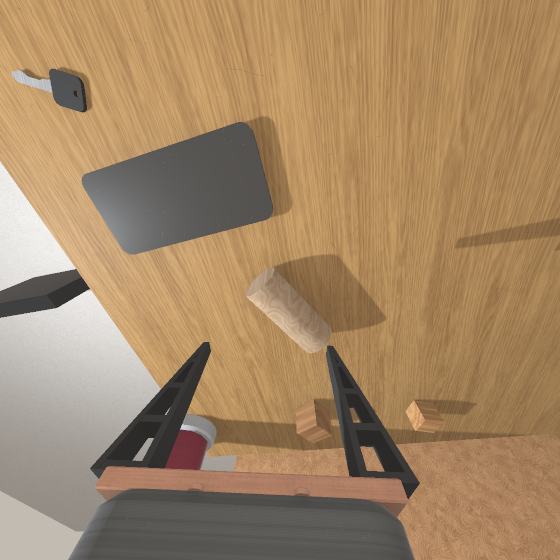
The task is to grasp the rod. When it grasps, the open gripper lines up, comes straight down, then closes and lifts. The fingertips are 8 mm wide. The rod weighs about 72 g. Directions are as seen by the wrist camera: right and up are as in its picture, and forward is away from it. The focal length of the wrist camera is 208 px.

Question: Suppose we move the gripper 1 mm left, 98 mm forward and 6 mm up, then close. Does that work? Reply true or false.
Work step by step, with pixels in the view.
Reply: Open fingertips: (238, 314) and (306, 315)
Their height above the table: 14 mm
Way in: a finger hits the rod at (307, 334).
Answer: false

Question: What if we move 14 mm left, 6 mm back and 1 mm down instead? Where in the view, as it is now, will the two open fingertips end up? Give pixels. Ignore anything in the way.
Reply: (185, 351) and (306, 355)

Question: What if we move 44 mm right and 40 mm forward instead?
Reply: (276, 331) and (367, 334)

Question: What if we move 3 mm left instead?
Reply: (205, 346) and (321, 350)

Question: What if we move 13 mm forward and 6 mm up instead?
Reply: (216, 332) and (322, 336)
